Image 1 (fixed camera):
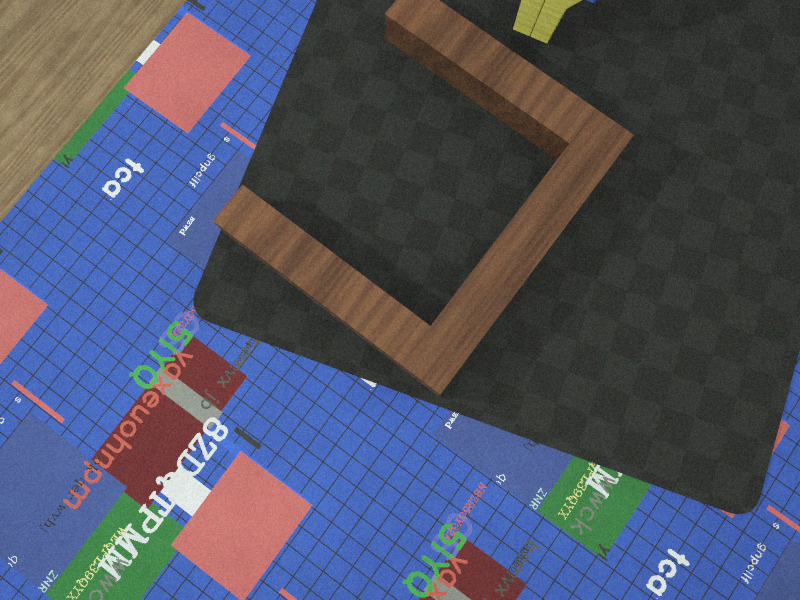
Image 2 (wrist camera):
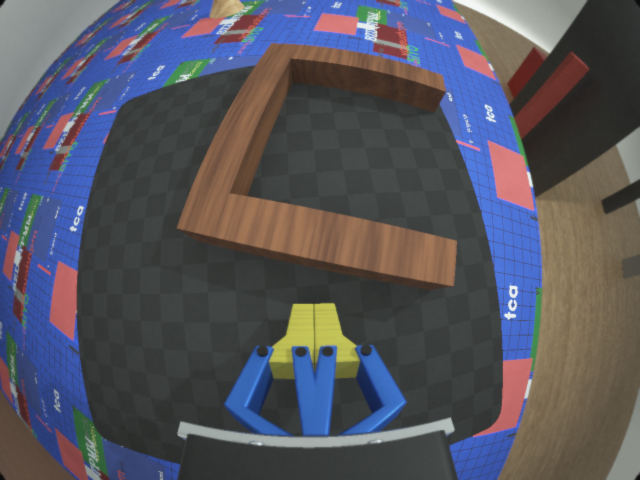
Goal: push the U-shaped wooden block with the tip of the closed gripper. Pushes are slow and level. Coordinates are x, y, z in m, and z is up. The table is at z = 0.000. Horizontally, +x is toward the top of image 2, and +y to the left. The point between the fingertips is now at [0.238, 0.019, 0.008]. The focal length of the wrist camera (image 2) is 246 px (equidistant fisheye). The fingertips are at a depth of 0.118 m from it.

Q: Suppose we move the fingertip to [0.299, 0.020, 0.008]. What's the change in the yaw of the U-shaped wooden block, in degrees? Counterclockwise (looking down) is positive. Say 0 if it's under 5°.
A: 0

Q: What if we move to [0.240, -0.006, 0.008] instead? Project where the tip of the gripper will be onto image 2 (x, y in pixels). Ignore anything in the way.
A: [363, 309]

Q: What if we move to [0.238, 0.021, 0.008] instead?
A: [309, 313]

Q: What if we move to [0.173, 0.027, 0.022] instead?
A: [298, 444]
